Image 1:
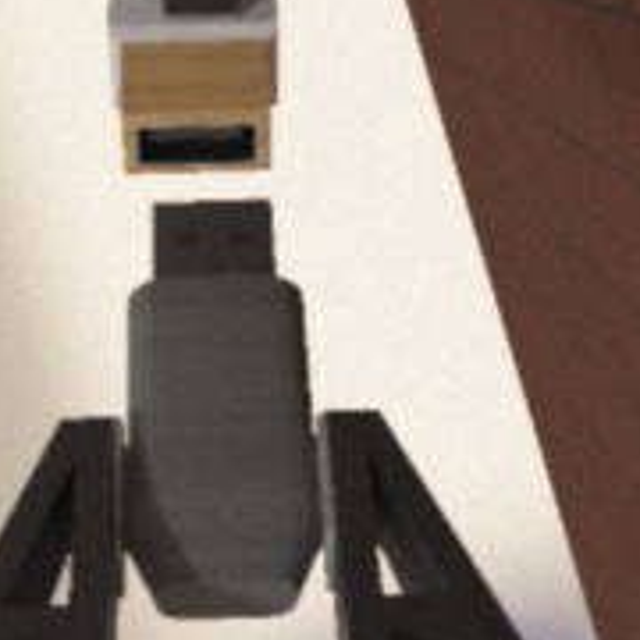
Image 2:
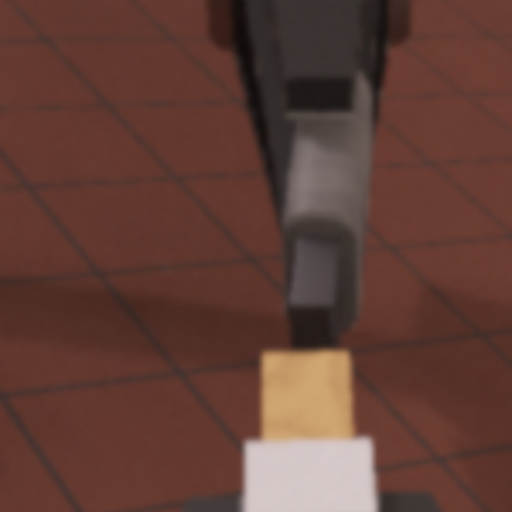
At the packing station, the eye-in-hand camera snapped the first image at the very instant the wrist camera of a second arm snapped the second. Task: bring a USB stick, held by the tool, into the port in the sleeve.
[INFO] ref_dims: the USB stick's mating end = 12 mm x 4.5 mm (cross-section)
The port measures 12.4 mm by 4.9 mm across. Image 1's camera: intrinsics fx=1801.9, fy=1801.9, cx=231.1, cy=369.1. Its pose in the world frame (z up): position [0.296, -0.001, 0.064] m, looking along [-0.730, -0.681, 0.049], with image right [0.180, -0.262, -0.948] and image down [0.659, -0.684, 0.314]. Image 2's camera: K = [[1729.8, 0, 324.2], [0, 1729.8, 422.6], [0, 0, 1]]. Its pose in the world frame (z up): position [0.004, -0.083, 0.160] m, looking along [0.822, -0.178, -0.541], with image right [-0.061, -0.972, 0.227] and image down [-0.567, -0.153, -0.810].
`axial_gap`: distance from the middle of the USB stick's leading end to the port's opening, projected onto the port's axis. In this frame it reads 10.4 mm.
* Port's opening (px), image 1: [196, 145]
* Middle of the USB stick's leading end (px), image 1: [212, 213]
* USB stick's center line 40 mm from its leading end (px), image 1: [224, 545]
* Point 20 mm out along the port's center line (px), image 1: [199, 273]
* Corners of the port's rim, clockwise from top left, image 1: [135, 127], [256, 124], [256, 162], [138, 165]
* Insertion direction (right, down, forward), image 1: [-0.03, -0.70, 0.71]
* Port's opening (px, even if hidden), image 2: [307, 409]
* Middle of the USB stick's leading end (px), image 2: [312, 350]
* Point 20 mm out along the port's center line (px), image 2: [304, 281]
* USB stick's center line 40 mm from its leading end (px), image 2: [337, 131]
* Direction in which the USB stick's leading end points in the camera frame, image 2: [-0.07, 0.68, -0.73]
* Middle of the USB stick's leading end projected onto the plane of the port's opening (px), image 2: [314, 420]
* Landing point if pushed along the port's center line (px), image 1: [210, 150]

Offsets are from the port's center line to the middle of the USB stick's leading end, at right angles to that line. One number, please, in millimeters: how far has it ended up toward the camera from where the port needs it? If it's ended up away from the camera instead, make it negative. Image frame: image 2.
-1.4 mm

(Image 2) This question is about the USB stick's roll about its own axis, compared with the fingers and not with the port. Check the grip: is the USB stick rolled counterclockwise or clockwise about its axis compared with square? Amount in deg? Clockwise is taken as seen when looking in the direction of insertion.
0°

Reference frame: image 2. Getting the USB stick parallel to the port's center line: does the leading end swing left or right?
Right

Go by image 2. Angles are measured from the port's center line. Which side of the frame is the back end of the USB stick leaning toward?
Right

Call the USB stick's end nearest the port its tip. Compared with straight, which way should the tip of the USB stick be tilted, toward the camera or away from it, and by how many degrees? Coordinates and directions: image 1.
Away from the camera, 5°

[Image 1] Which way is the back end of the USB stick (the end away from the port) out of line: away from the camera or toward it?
Away from the camera
